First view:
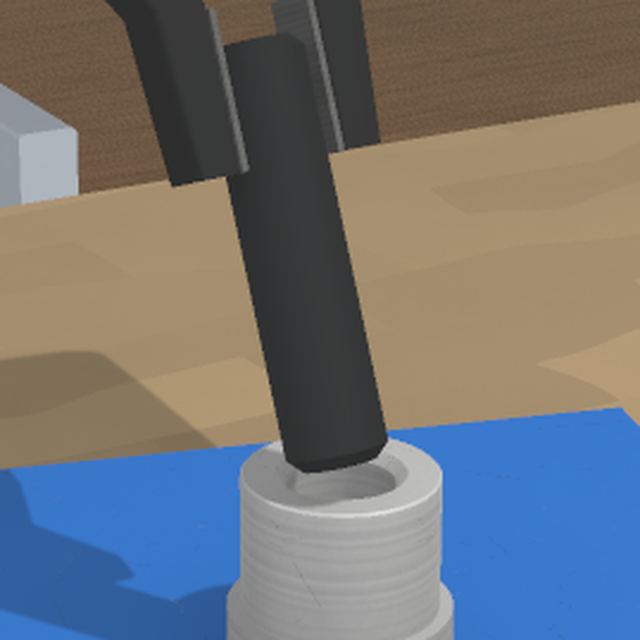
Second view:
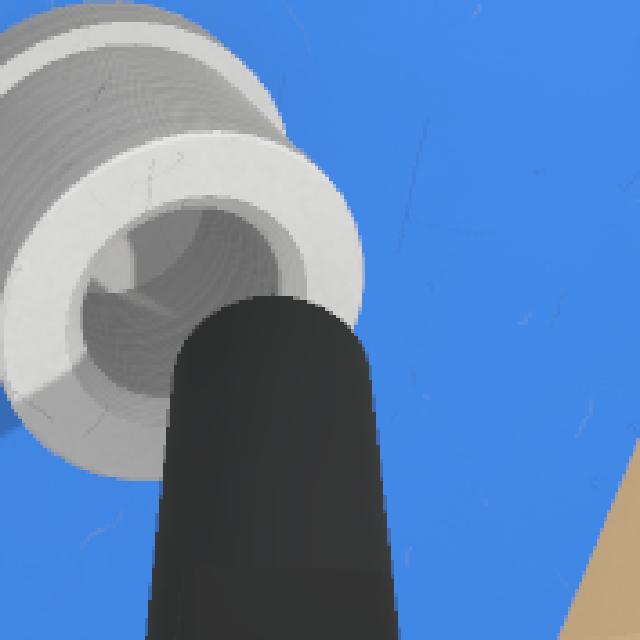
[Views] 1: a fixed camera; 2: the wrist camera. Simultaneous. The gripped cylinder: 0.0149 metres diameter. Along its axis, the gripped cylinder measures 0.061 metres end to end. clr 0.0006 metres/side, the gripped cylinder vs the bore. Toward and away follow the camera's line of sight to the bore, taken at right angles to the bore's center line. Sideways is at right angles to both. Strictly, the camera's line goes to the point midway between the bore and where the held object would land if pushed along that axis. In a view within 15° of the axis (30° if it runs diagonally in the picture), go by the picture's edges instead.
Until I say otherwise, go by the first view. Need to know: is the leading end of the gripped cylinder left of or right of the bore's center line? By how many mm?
0 mm
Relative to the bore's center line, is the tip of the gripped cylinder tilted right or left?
right
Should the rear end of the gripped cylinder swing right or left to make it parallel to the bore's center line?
right
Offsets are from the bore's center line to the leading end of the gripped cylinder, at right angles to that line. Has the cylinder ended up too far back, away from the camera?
No
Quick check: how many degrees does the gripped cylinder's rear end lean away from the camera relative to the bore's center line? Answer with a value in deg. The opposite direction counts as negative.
17
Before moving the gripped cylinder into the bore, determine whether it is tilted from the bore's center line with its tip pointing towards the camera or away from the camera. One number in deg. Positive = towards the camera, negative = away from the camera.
17
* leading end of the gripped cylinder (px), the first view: [340, 464]
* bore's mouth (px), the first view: [340, 471]
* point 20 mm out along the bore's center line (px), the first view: [342, 342]
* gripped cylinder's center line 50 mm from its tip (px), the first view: [266, 117]
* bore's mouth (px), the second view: [190, 313]
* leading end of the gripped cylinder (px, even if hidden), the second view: [271, 370]
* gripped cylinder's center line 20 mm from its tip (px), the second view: [272, 532]
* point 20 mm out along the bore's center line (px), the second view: [287, 450]
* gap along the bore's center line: 4 mm
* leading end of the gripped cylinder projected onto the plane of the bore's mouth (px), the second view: [253, 345]
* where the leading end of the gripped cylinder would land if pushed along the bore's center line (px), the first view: [339, 490]
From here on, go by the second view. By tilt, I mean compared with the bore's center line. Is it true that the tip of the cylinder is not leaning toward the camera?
Yes
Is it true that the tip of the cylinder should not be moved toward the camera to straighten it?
No
